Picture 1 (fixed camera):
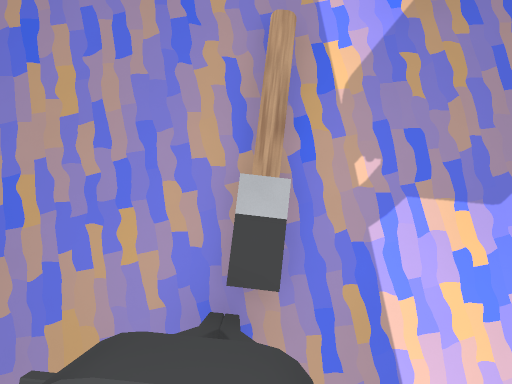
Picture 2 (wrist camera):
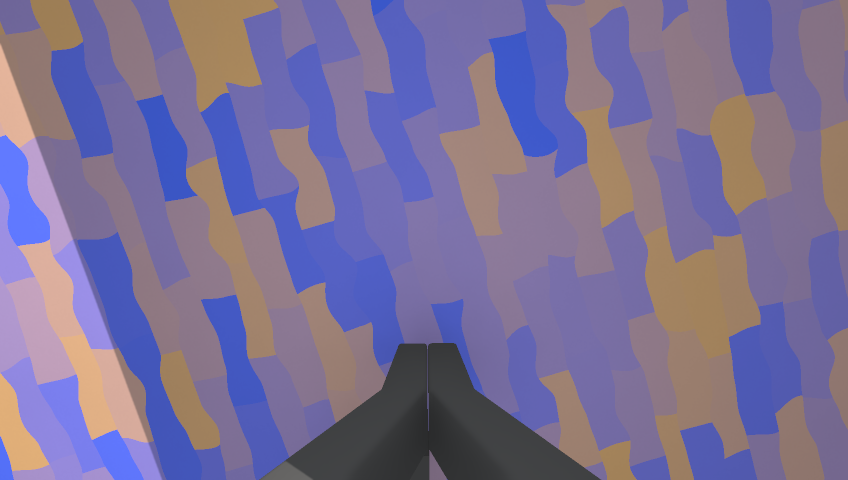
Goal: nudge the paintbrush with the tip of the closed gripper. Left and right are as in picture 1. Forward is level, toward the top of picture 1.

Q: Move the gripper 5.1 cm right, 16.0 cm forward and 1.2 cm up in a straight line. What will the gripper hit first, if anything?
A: The paintbrush
